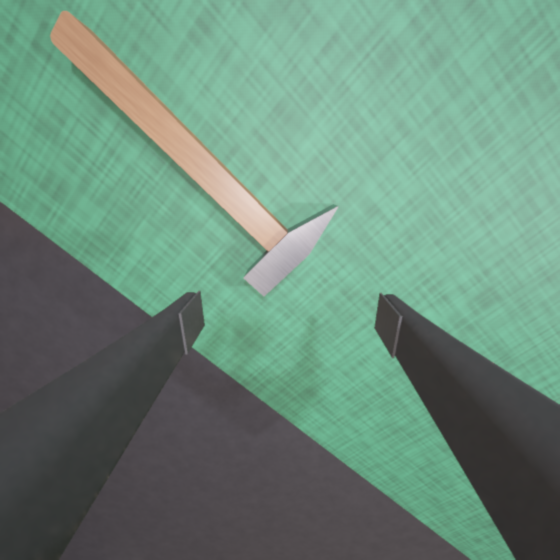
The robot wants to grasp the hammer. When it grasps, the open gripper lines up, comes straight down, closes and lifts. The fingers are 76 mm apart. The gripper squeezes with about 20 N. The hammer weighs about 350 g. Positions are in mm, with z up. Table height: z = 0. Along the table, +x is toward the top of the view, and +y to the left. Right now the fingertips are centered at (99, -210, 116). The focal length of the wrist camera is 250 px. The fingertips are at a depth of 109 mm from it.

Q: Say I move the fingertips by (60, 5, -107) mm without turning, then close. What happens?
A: A finger hits the hammer on the way in.

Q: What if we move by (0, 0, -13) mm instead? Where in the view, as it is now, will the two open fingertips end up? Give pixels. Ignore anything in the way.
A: (212, 295) and (368, 297)
